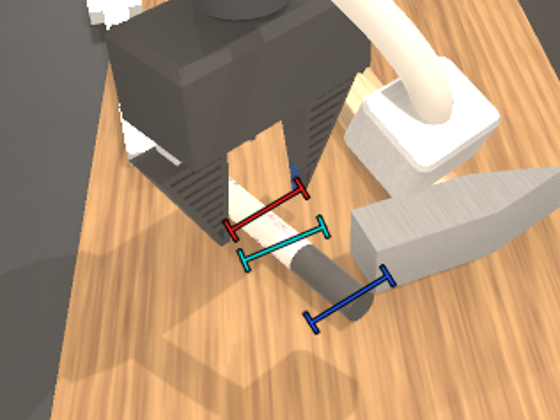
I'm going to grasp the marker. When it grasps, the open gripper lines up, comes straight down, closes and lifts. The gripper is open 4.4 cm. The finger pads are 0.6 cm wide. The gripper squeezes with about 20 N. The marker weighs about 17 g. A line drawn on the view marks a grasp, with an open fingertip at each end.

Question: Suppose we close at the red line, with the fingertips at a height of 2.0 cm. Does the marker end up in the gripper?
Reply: No.
